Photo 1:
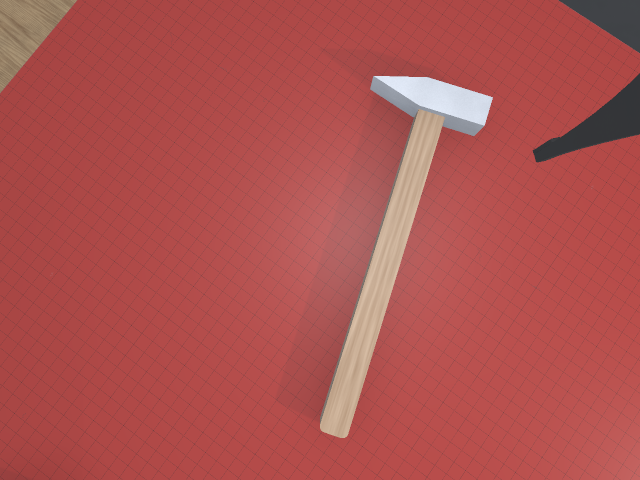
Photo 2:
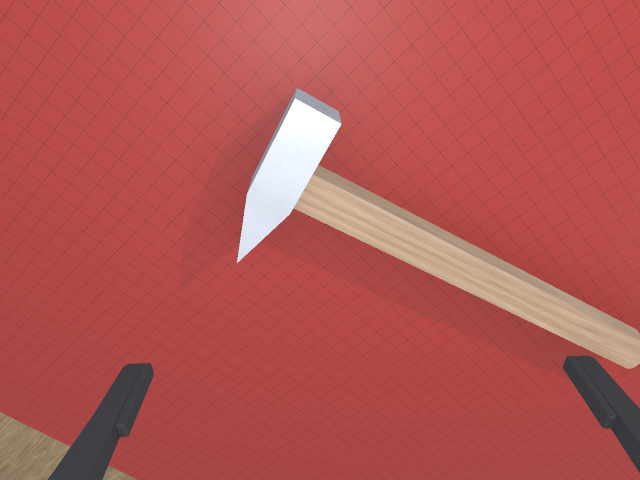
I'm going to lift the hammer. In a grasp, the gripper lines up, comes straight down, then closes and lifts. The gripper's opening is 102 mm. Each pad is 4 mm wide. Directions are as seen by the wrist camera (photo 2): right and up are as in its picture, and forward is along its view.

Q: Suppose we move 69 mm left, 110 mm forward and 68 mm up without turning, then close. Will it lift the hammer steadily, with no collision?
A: No.
